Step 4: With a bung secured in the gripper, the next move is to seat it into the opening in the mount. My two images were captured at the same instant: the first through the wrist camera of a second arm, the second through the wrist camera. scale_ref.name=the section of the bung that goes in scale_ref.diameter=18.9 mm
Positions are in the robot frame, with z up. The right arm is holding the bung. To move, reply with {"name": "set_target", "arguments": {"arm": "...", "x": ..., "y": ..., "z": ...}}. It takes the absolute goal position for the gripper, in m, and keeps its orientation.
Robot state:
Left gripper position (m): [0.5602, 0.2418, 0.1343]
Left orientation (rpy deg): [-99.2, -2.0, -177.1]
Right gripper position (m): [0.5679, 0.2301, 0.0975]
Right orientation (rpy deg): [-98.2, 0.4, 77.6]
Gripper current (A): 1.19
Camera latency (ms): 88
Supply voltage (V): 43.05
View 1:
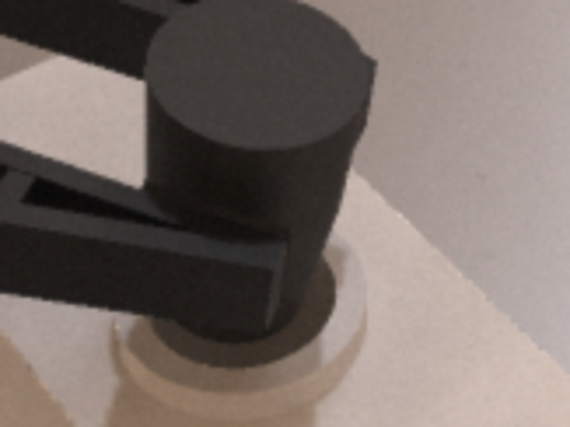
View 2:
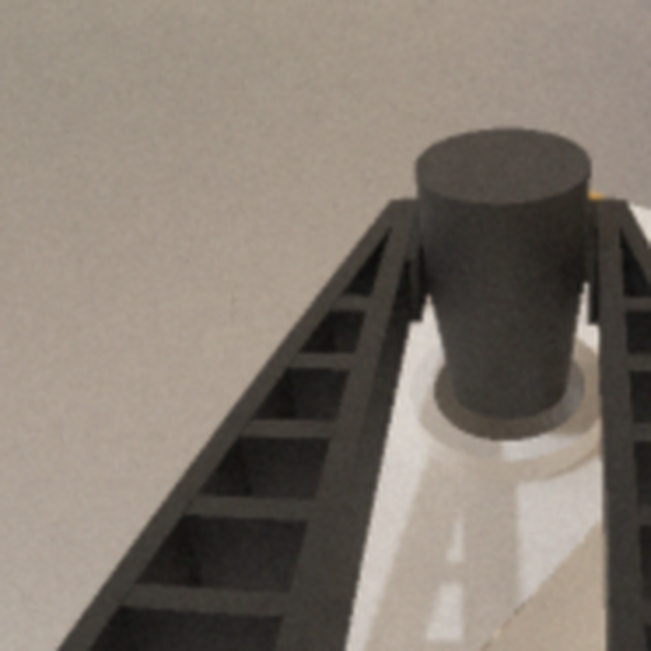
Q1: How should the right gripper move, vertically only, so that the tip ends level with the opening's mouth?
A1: {"name": "set_target", "arguments": {"arm": "right", "x": 0.5679, "y": 0.2301, "z": 0.0963}}

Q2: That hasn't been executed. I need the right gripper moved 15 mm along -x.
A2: {"name": "set_target", "arguments": {"arm": "right", "x": 0.5529, "y": 0.2301, "z": 0.0975}}
